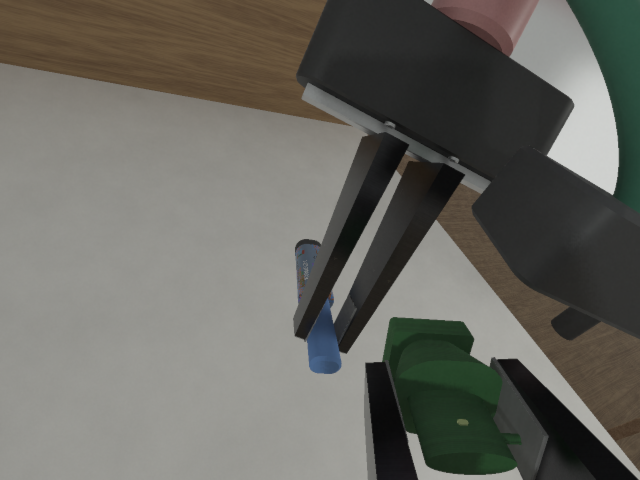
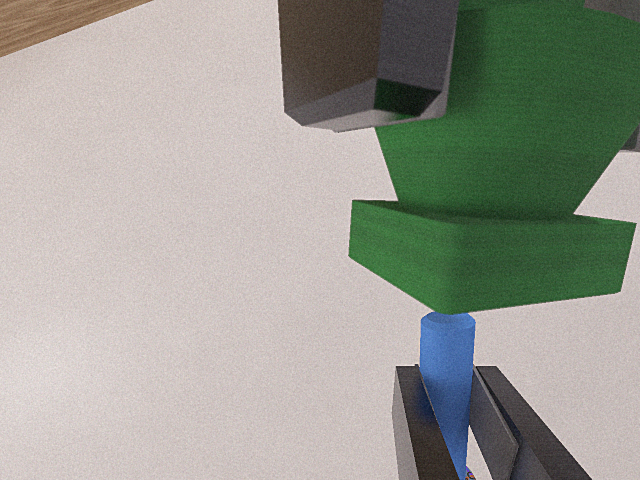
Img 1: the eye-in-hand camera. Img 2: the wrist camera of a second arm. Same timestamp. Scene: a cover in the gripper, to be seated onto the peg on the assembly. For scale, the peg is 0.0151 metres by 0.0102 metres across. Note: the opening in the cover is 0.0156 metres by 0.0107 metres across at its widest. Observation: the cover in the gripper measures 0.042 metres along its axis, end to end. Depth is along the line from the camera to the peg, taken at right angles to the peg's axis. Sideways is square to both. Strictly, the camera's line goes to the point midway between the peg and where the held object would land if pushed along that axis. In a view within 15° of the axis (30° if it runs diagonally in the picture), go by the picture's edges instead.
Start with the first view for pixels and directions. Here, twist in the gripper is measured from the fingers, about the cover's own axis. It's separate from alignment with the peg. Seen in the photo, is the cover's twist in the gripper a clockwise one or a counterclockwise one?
It's a clockwise twist.
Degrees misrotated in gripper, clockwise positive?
+6°
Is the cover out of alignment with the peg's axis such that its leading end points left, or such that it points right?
Right
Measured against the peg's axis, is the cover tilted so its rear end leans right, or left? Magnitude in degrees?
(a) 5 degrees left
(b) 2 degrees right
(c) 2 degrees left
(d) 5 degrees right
a
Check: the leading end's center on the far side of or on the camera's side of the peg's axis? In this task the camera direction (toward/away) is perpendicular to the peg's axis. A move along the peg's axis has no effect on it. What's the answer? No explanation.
Camera's side
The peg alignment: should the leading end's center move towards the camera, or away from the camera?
Away
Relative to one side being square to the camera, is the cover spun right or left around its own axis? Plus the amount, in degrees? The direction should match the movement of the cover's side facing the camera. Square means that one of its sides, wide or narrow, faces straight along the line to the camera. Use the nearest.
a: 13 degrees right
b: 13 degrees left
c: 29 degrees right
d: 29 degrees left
c
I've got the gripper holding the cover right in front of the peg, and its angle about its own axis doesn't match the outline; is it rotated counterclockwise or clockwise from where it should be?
It's rotated 6° counterclockwise from where it should be.
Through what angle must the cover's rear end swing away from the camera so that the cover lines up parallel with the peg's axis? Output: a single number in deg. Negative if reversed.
2
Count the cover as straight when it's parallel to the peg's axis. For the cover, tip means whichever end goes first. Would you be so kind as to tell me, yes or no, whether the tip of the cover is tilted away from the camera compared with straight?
Yes
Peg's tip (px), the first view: (325,367)
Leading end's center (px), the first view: (422,344)
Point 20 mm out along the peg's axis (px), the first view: (331,404)
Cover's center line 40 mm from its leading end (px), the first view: (468,455)
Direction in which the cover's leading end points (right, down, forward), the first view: [-0.02, -0.37, 0.93]
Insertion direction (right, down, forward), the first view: [-0.12, -0.37, 0.92]
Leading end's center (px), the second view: (469,272)
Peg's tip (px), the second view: (448,315)
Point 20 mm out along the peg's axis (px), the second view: (451,244)
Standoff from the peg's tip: 28.2 mm
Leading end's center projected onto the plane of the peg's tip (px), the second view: (458,453)
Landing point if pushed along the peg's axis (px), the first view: (397,300)
